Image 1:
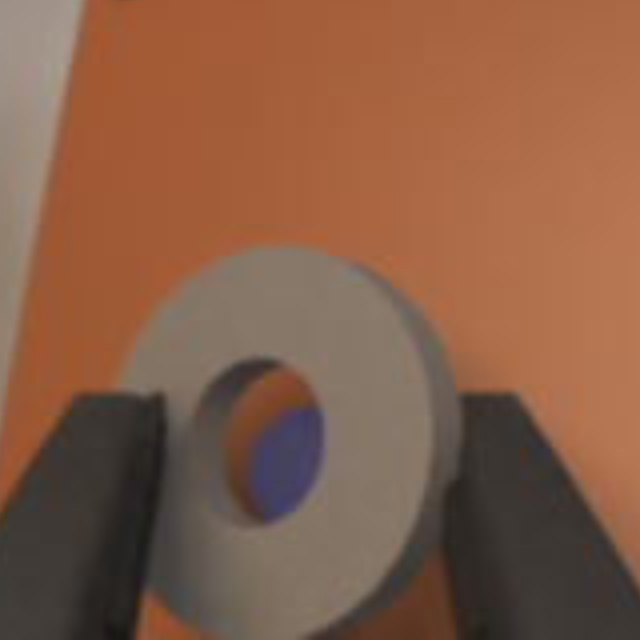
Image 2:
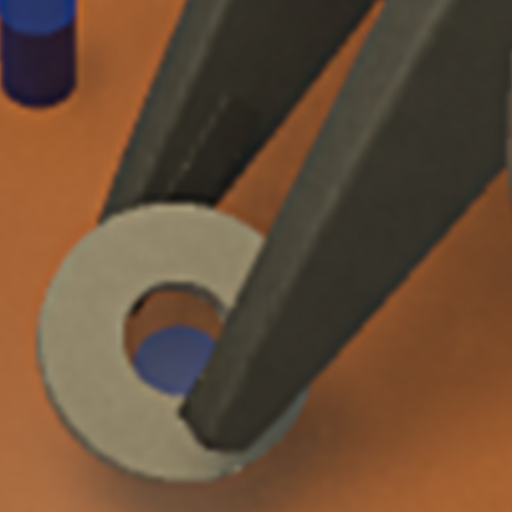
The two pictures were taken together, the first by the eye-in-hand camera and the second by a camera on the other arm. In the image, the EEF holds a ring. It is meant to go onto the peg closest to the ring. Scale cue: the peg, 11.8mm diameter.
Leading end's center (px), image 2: (172, 347)
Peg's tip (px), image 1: (310, 470)
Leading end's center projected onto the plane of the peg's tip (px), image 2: (170, 370)
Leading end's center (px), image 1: (288, 447)
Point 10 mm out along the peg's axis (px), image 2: (183, 325)

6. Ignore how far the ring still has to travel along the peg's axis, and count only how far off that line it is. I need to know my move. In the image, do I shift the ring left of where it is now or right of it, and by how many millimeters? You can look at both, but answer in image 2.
Right of it, 1 mm

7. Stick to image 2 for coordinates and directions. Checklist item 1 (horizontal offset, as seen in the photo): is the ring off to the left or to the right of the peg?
Left
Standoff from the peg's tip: 6 mm
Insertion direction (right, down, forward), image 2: [-0.07, 0.59, 0.81]

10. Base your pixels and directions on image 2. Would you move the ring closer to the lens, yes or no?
No
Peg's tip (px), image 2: (179, 366)

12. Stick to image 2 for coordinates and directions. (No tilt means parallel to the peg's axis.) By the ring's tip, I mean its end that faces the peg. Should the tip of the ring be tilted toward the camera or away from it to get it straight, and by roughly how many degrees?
Toward the camera, 16°

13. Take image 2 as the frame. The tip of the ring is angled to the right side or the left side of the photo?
It is angled to the left side.

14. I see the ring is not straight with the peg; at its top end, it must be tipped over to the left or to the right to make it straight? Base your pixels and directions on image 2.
It must be tipped to the left.
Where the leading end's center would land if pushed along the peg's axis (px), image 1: (309, 456)
